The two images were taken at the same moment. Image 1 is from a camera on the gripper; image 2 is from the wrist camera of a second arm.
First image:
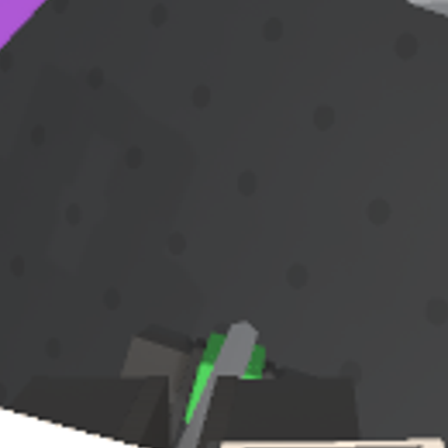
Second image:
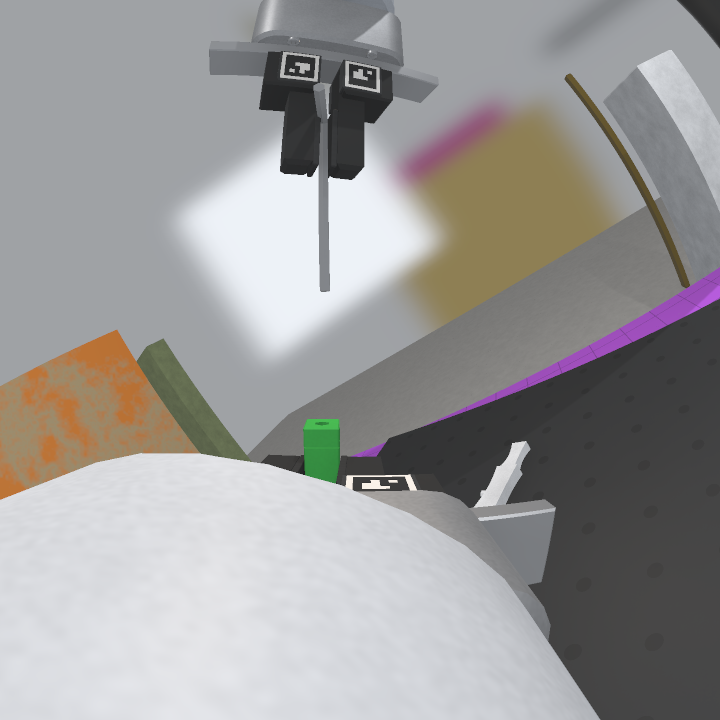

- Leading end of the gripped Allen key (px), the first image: (242, 335)
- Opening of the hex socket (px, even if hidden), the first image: (222, 401)
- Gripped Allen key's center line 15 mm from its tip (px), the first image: (232, 362)
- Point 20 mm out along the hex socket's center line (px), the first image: (214, 435)
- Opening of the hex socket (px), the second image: (322, 423)
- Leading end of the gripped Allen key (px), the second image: (325, 291)
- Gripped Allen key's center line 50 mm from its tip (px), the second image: (323, 167)
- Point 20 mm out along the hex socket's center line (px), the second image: (321, 360)
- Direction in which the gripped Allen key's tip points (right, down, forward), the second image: [0.03, 0.99, 0.10]
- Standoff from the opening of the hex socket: 43.7 mm
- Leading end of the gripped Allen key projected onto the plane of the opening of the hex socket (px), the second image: (325, 407)
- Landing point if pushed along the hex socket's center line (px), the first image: (256, 278)
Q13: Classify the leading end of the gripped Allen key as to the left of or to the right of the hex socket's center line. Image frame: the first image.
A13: Right
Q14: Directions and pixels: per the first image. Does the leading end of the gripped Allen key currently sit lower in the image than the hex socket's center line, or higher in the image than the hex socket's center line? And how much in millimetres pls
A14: Higher, 22.1 mm
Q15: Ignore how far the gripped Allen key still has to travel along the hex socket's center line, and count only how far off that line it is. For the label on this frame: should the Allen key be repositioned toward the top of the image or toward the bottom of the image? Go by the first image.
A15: Bottom
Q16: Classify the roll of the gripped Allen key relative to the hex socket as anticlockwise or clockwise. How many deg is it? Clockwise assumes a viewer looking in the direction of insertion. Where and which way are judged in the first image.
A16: Unclear from this view: somewhere between 12.0 deg clockwise and 23.0 deg anticlockwise. A closer look or another angle would help.
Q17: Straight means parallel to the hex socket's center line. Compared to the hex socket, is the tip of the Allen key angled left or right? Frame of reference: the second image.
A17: Right.
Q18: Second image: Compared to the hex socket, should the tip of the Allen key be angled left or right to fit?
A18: Left.
